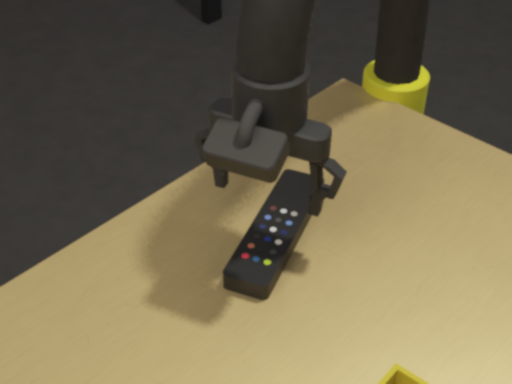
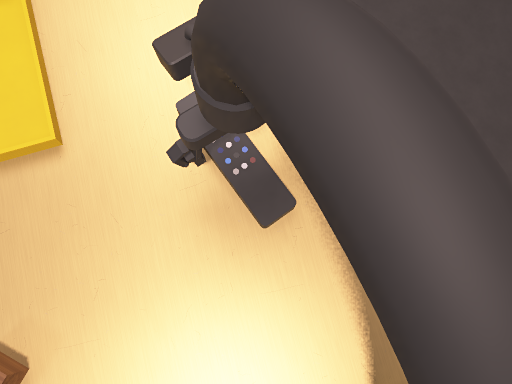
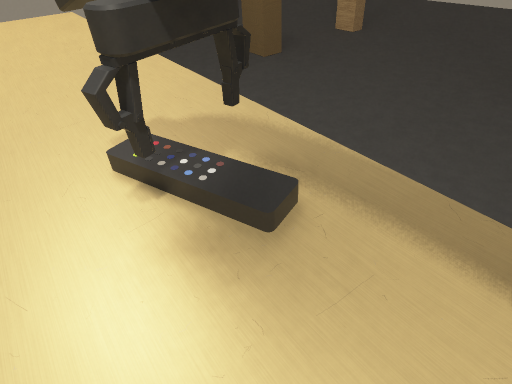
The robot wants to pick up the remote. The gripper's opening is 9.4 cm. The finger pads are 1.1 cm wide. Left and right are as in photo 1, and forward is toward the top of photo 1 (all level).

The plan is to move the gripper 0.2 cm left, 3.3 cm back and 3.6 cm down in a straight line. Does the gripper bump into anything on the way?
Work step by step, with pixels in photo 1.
Path of the gripper's tip: (267, 198) to (265, 245)
Height above the table: 5.2 cm to 1.6 cm
Nothing is in the way.
Answer: No.
